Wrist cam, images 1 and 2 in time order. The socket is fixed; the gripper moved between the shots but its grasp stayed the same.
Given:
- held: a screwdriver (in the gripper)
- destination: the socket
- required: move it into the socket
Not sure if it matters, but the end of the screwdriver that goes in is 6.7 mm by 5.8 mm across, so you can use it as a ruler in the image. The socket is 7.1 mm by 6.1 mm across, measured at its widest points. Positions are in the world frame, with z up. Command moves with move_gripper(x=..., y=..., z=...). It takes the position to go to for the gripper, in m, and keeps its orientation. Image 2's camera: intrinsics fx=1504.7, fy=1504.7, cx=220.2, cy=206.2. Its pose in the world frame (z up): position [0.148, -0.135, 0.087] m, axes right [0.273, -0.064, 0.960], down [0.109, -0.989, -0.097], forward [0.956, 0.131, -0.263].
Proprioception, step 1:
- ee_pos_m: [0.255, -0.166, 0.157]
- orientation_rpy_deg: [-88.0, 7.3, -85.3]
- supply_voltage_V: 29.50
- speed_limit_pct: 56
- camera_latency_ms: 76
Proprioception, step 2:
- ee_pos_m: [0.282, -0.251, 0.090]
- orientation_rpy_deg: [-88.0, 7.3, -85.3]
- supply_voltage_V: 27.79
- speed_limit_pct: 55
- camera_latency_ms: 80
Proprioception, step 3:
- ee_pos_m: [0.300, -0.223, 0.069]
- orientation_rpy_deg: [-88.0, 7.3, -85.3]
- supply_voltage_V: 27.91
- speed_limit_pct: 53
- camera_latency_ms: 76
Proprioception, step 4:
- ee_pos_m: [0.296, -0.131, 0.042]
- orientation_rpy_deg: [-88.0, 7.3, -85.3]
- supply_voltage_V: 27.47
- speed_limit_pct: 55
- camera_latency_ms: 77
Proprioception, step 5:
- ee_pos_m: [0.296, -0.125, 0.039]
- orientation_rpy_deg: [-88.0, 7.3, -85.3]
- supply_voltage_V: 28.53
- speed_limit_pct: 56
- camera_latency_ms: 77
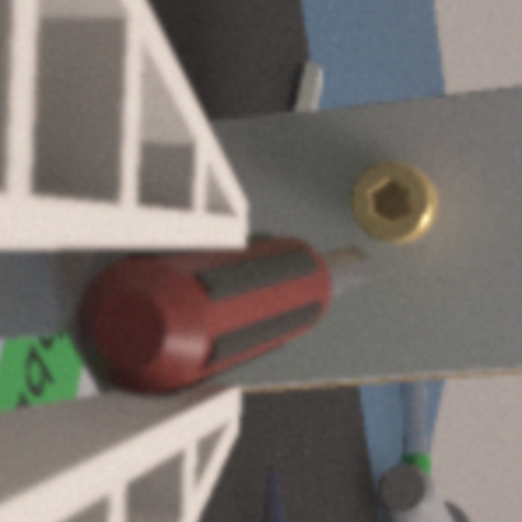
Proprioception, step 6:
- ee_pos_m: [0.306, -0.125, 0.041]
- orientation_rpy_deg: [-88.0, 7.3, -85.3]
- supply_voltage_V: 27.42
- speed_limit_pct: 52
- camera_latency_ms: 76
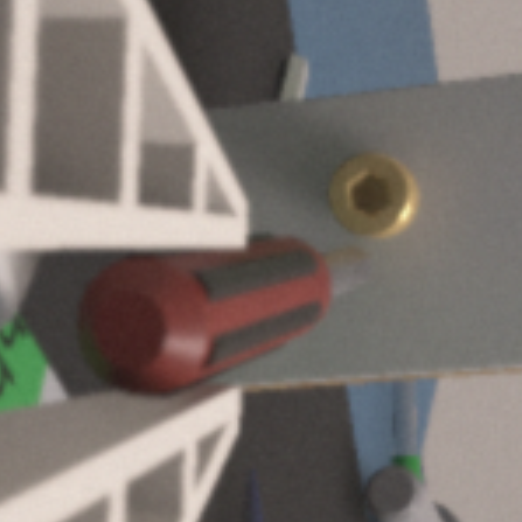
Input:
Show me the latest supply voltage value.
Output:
27.42 V
